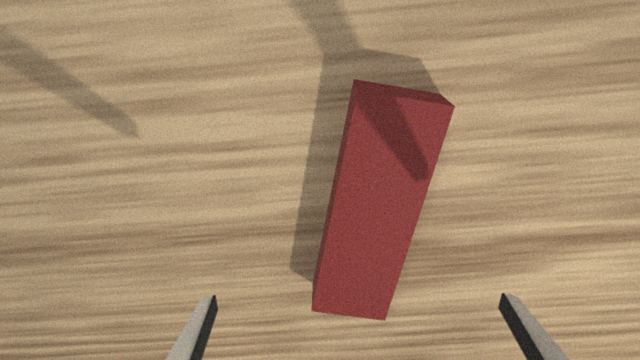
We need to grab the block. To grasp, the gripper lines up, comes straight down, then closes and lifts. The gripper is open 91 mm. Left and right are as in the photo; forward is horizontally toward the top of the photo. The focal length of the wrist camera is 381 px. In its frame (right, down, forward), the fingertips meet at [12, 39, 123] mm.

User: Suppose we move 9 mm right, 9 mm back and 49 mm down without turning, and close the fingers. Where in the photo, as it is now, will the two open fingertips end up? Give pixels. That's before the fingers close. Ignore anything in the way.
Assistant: [267, 239] and [470, 237]

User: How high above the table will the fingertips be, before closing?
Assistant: 10 mm

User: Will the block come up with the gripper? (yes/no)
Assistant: yes

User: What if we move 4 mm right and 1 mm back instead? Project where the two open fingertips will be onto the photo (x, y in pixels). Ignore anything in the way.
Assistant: [230, 304] and [511, 302]
